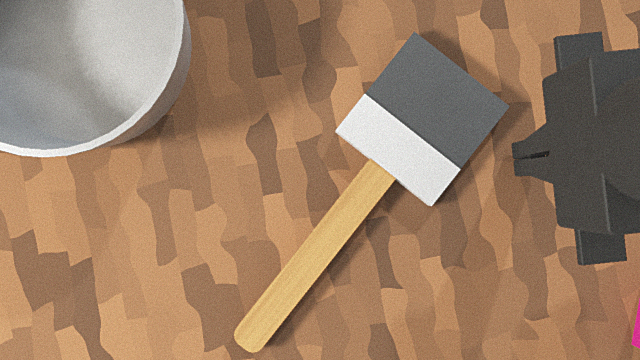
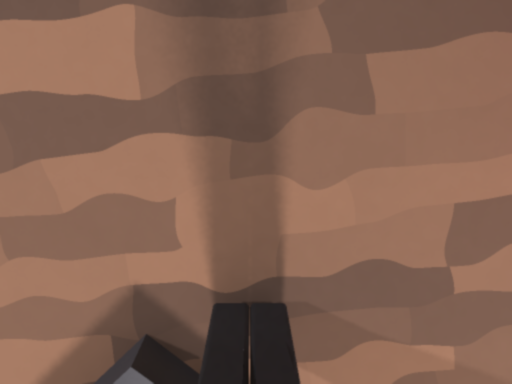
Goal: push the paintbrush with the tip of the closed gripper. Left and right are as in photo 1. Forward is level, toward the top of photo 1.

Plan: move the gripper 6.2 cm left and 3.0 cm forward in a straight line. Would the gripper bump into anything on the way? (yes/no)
yes
